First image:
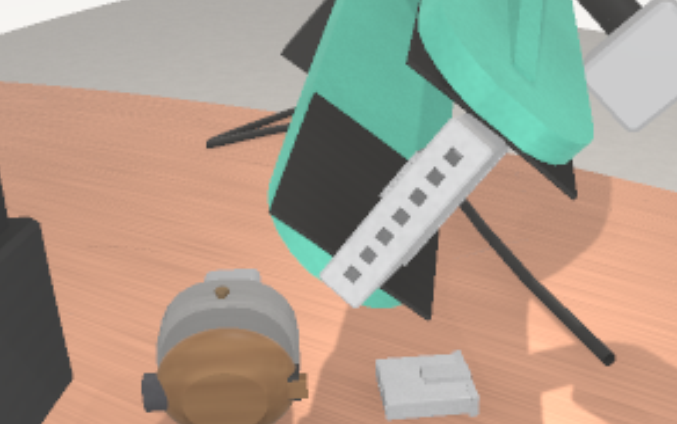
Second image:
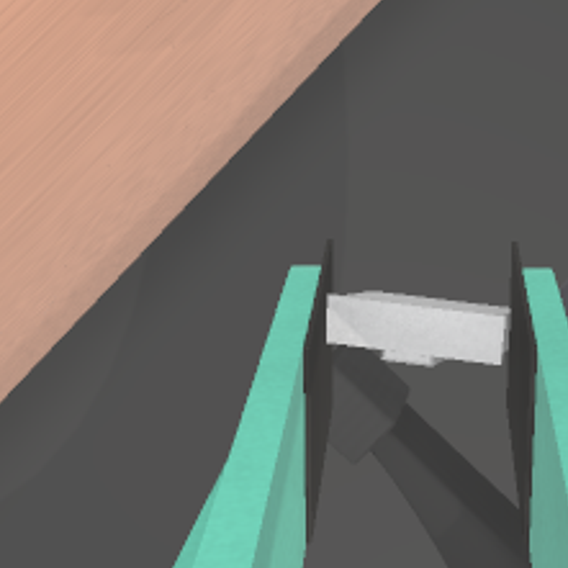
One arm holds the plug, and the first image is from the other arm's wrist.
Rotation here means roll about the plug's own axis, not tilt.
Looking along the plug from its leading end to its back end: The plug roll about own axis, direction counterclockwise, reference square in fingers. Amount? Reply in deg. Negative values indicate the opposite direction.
5.9
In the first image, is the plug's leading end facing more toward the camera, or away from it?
Toward
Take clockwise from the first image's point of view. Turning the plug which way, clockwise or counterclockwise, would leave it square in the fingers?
Clockwise
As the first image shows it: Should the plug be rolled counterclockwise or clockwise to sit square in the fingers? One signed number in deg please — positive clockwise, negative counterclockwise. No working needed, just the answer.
5.9
